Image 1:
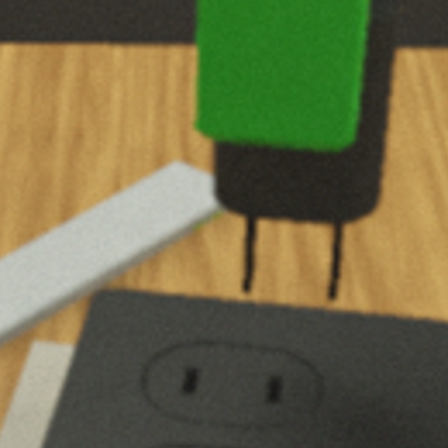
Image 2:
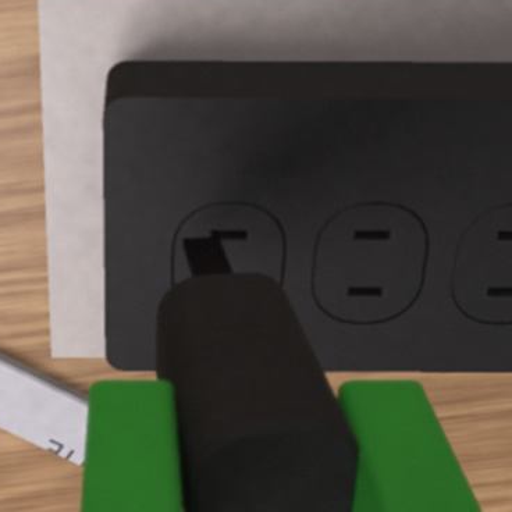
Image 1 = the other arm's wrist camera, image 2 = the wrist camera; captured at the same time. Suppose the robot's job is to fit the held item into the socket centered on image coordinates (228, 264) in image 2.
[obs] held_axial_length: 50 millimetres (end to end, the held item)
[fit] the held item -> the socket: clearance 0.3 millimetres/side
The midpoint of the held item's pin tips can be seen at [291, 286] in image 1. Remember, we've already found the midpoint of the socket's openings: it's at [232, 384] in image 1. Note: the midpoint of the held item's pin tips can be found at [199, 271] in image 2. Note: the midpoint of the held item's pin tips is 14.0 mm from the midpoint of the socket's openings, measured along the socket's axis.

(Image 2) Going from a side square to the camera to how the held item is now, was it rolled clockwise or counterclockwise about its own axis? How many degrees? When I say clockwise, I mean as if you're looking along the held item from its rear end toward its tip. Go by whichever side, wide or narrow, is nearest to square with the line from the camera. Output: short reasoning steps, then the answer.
Across its tip, its midline runs from [181, 272] to [216, 270]
Square to the camera, that would run from [182, 277] to [216, 265]
So it's rolled about 17° clockwise
=> Clockwise, 17°
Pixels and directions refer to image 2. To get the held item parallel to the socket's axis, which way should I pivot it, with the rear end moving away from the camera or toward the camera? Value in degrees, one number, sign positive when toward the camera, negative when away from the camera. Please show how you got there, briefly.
If it were straight, the held item would be seen about 33° from end-on
It's seen about 35° from end-on
Its rear end leans 35 - 33 = 2° away from the camera, so its tip points toward the camera
=> 2
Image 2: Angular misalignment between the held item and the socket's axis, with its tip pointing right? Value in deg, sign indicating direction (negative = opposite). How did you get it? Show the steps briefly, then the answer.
Tip at [199, 271]
50 mm back along its center line: [275, 503]
If it were straight, that would be at [230, 503]
The difference has a component of 43.8 px right
At about 8.42 px/mm, that's 43.8 / 8.42 = 5.2 mm
Its rear end leans asin(5.2 / 50) = 6° that way, so its tip points left
=> -6
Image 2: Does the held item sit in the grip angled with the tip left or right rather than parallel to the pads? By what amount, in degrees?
Left, 6°
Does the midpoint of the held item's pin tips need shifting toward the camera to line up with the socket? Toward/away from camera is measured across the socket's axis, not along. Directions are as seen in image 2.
No
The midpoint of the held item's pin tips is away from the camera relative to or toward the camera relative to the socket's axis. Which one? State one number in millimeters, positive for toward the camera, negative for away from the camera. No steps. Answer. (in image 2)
8.5
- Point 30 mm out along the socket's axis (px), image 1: [242, 210]
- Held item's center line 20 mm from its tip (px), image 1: [298, 174]
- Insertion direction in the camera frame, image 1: [0.00, 0.77, 0.63]
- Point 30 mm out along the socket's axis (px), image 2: [248, 366]
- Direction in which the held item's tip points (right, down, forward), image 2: [-0.11, -0.35, 0.93]
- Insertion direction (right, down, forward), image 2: [0.00, -0.35, 0.94]
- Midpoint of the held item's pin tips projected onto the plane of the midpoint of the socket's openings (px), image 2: [193, 231]
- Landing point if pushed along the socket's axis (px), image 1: [285, 363]
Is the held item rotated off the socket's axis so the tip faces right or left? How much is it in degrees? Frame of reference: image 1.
Right, 1°
